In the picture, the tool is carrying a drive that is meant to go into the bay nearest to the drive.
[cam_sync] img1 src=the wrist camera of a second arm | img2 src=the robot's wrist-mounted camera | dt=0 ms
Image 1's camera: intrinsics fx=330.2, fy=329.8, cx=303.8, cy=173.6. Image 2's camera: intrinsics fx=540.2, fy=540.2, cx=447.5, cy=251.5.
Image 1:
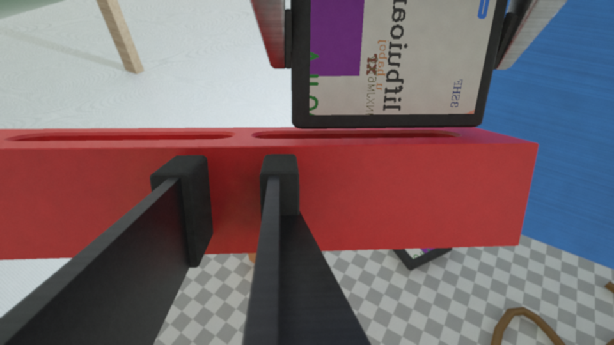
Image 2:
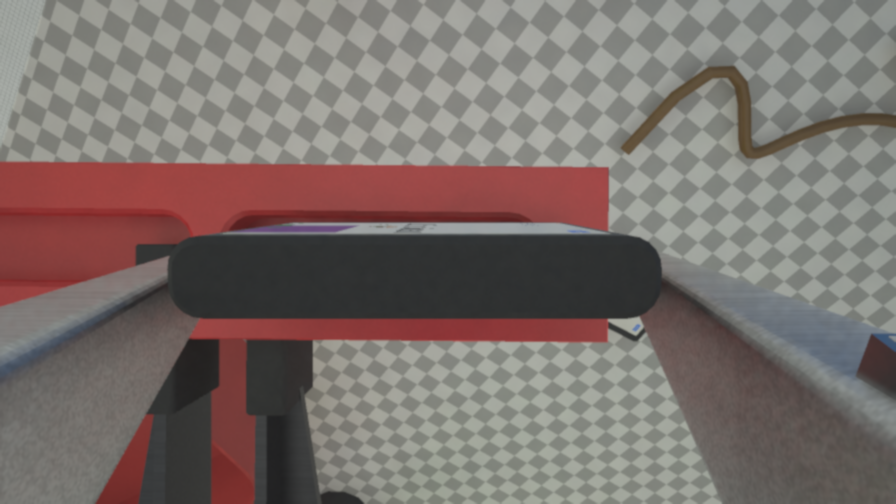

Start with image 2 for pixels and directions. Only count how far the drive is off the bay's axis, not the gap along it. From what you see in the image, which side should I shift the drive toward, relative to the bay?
The left

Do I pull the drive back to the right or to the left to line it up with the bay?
left

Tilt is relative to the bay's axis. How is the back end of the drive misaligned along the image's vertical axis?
Tilted down
